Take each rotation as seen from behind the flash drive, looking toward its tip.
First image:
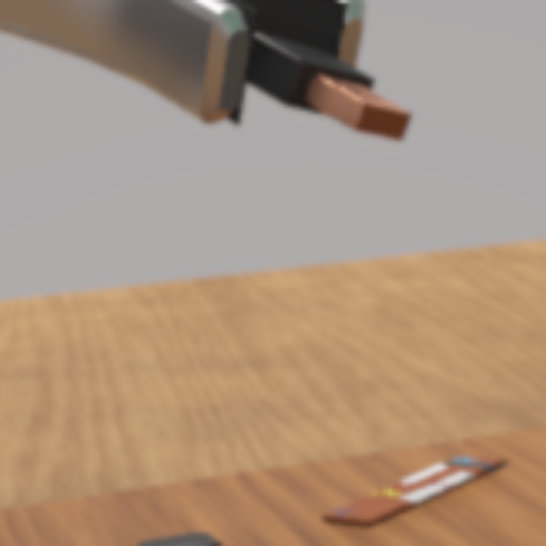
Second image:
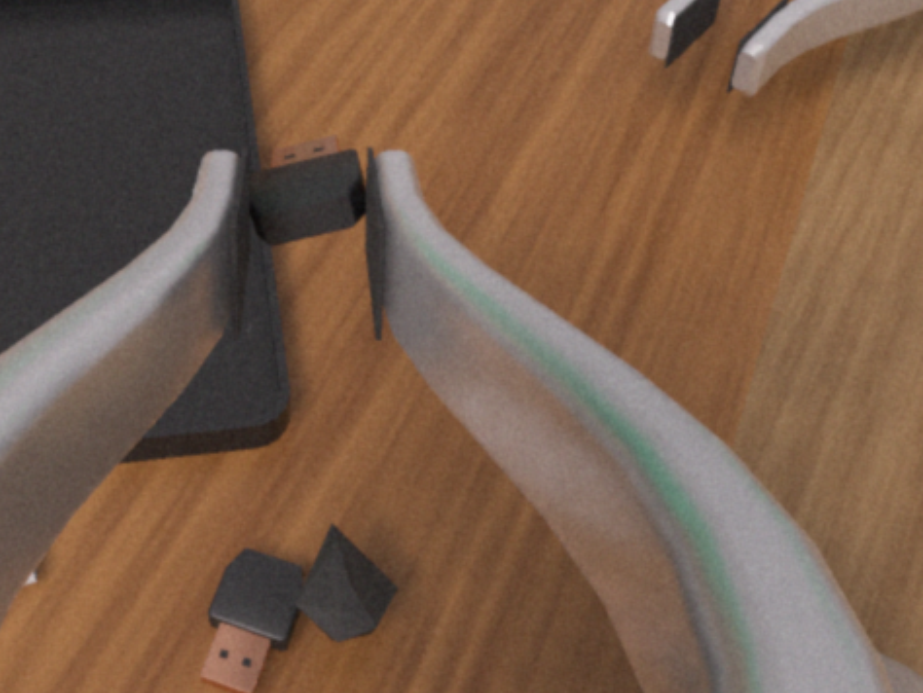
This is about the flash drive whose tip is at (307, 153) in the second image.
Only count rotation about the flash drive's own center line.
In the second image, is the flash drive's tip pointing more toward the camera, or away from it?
Away
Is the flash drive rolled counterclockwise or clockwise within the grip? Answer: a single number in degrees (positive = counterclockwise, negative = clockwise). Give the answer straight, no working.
+14
